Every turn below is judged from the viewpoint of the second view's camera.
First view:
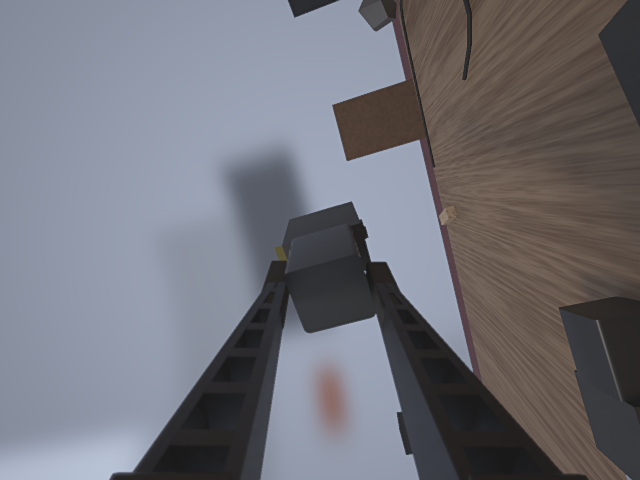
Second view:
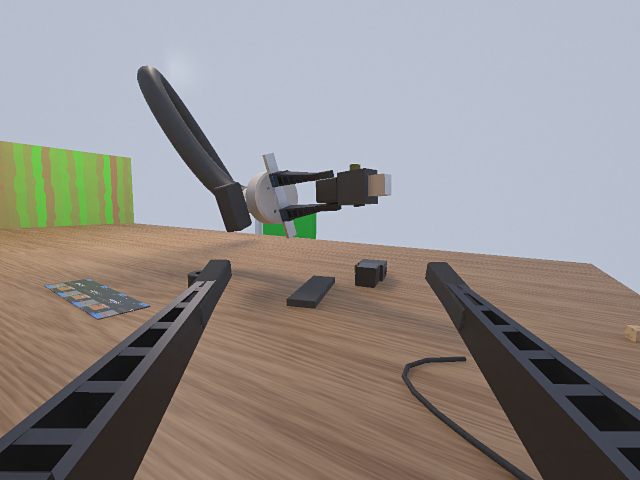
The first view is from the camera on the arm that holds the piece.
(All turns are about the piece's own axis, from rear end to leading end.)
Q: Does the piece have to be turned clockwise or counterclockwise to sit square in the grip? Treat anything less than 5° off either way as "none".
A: counterclockwise
